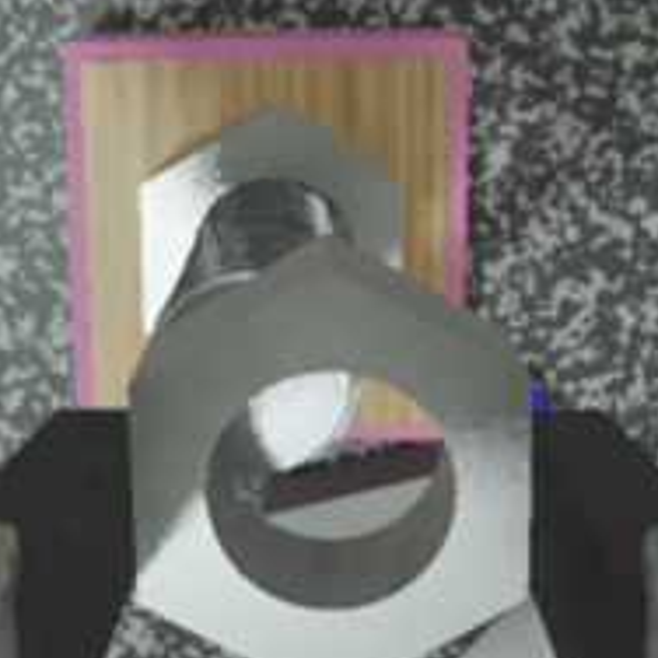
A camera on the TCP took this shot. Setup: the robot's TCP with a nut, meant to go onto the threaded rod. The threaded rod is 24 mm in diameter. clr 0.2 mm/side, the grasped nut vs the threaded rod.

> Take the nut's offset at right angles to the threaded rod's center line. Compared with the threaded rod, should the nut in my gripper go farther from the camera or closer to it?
It should go closer to the camera.
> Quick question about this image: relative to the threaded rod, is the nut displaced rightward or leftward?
It's displaced rightward.
